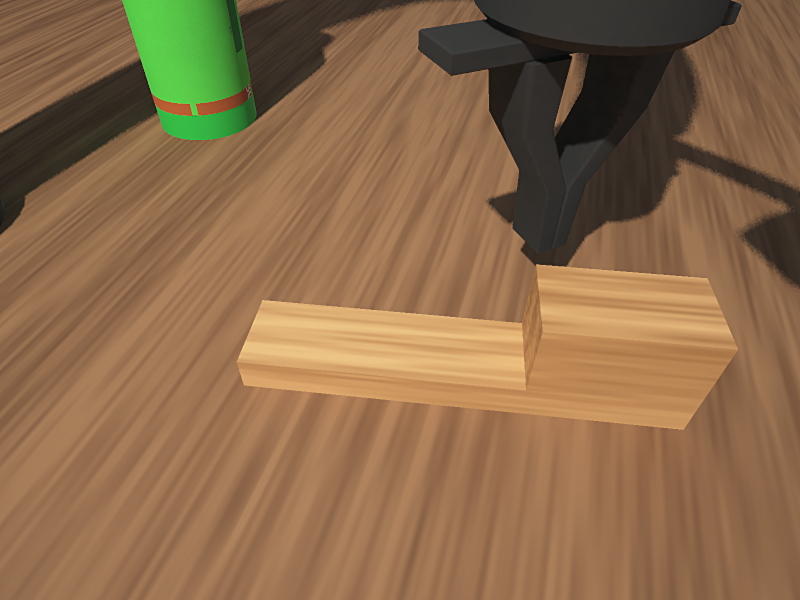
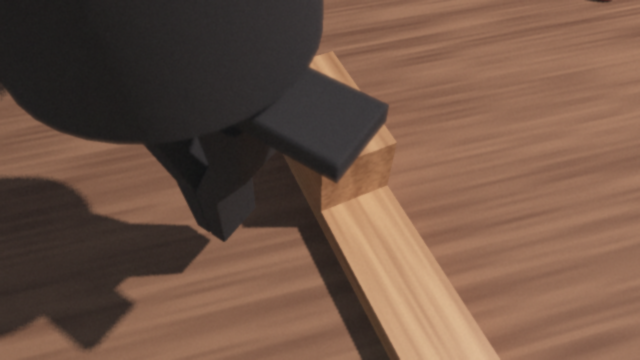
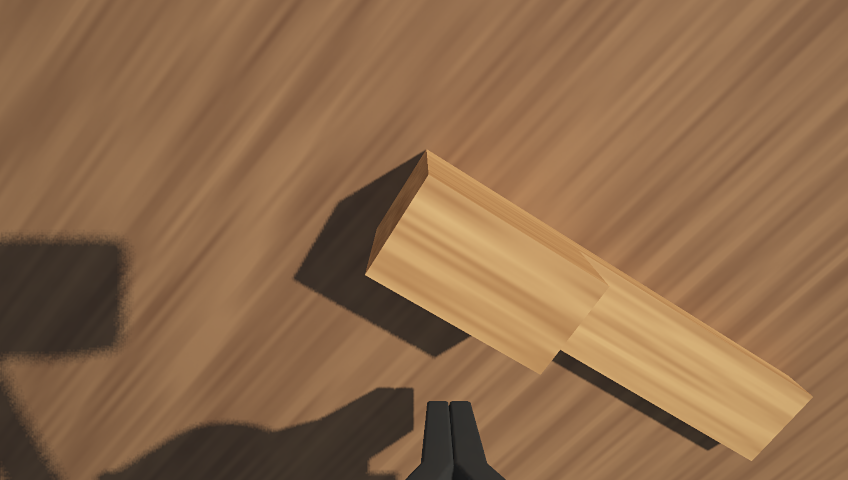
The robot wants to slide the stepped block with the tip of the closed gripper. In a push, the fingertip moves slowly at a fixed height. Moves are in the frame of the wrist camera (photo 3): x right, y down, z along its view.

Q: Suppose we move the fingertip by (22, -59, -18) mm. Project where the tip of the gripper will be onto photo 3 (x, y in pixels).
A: (530, 234)

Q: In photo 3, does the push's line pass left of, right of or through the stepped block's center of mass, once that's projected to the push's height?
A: Left of it

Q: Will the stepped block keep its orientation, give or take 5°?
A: No
